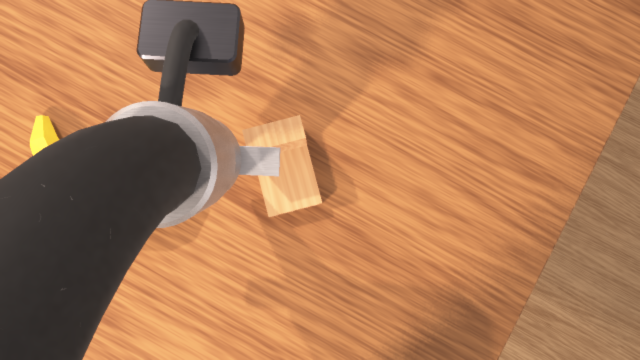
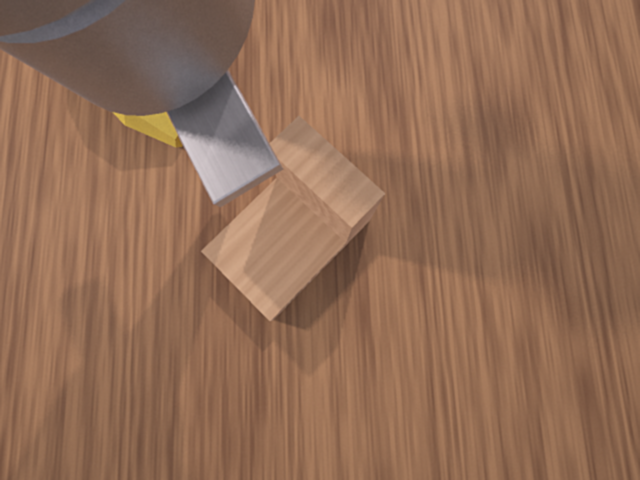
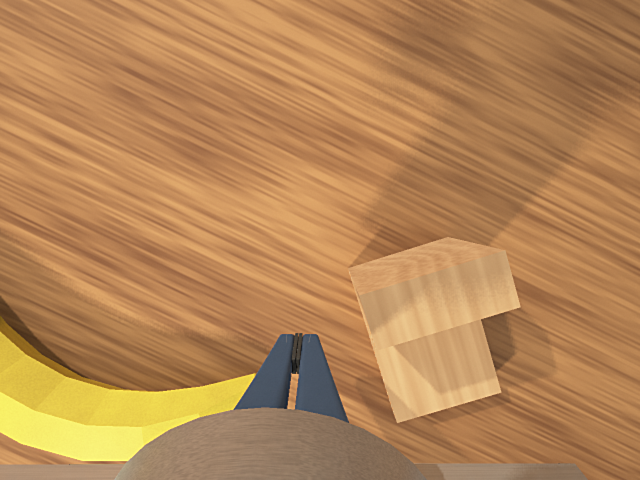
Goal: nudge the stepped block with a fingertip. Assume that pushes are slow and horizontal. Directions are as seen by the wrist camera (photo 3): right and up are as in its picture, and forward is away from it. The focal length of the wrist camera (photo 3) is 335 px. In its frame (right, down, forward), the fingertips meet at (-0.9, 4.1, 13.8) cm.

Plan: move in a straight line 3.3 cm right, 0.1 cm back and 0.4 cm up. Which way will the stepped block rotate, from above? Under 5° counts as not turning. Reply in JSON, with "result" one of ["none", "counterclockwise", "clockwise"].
{"result": "none"}

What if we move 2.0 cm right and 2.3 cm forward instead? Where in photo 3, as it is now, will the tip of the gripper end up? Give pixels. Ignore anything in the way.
(344, 325)

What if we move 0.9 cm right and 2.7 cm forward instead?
(320, 323)

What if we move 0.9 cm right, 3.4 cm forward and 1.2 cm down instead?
(321, 344)
